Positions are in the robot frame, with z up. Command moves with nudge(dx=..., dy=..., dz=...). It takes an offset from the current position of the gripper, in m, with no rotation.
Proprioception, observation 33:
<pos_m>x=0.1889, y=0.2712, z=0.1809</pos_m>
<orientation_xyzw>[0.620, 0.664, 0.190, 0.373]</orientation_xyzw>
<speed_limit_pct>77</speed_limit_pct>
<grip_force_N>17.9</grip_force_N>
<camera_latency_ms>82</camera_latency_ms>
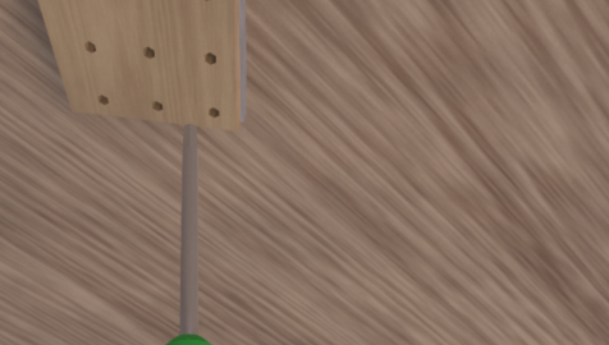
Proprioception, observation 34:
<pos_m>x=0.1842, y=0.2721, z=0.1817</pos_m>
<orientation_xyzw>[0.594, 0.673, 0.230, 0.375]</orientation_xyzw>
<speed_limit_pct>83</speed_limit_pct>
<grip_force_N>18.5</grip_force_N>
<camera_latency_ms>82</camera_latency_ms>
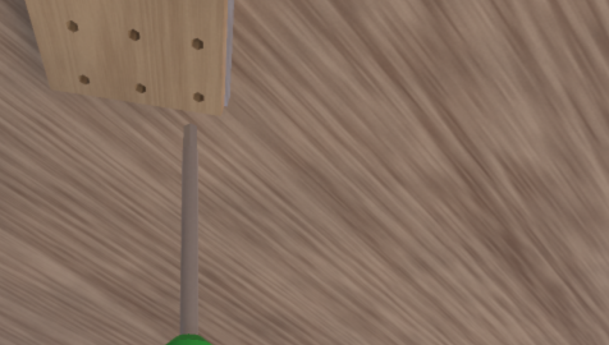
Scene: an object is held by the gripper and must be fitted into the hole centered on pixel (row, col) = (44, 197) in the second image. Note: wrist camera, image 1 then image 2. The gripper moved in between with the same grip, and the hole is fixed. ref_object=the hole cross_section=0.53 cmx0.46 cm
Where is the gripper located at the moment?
x=0.1842, y=0.2721, z=0.1817
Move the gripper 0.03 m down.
nudge(dx=0.0000, dy=0.0000, dz=-0.0300)
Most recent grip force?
18.5 N
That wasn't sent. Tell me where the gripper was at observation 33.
x=0.1889, y=0.2712, z=0.1809
